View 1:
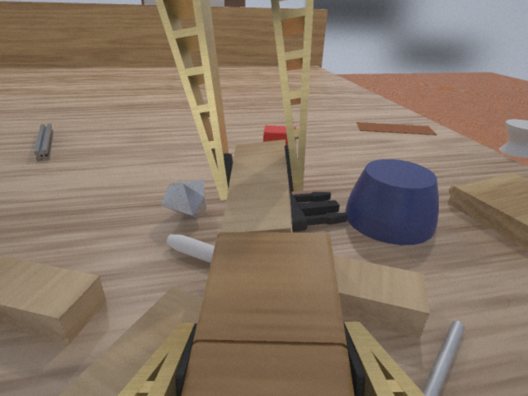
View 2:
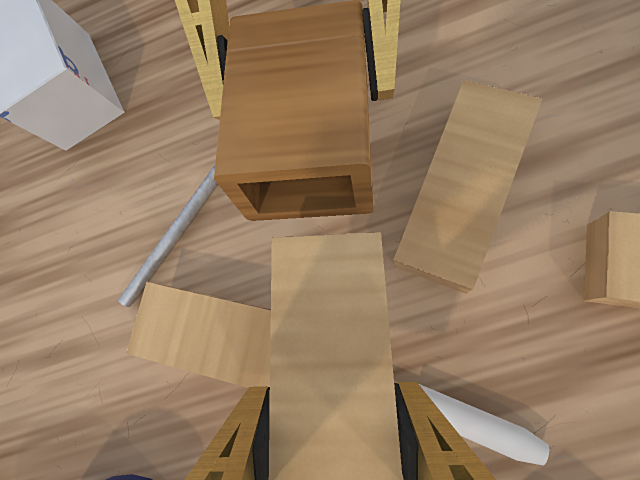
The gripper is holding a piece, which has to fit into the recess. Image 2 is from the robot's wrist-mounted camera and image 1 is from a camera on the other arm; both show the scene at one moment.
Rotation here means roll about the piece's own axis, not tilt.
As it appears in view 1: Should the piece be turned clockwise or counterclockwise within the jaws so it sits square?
Counterclockwise
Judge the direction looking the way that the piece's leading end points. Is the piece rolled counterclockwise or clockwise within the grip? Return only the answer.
Counterclockwise
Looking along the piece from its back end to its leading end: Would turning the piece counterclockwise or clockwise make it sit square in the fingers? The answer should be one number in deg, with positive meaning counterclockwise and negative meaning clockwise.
-2
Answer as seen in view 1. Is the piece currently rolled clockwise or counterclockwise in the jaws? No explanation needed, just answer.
Clockwise
